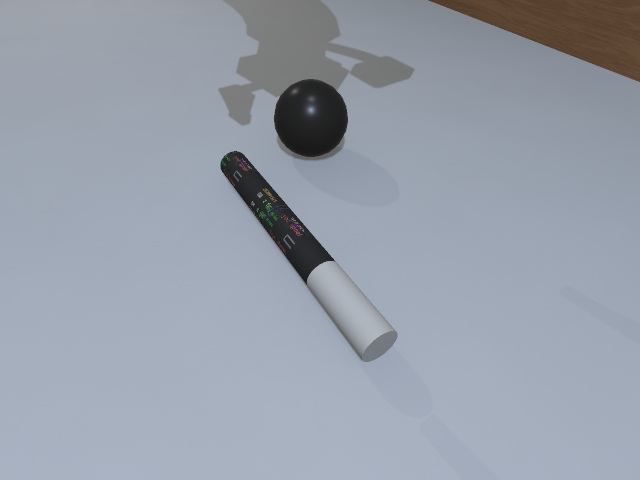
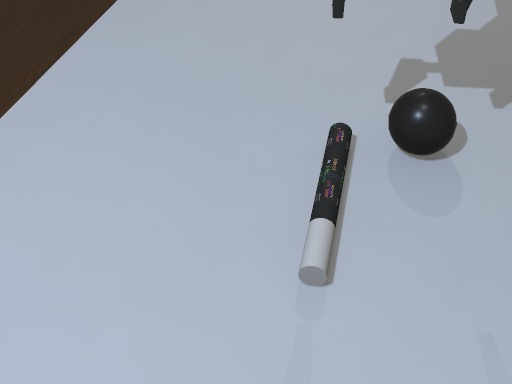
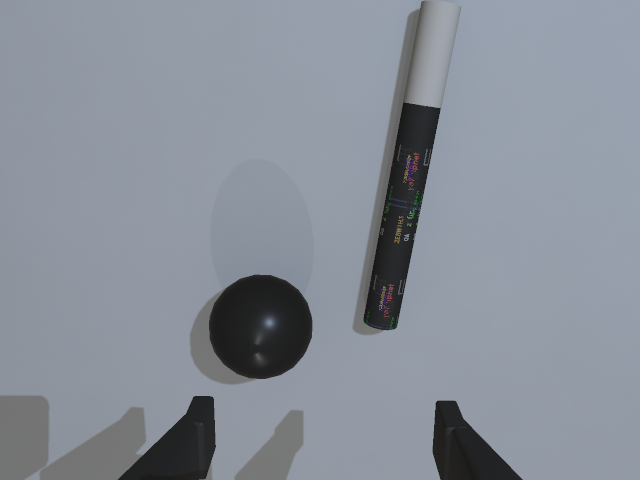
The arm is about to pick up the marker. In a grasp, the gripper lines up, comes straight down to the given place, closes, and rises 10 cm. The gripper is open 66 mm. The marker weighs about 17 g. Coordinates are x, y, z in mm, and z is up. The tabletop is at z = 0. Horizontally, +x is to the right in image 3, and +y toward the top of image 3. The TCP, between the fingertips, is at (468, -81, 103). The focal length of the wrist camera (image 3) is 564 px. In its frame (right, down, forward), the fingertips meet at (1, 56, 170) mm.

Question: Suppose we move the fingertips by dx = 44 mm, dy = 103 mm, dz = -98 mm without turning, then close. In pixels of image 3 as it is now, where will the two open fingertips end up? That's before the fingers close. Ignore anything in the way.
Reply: (353, 77) and (509, 79)

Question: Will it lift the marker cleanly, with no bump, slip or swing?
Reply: Yes.
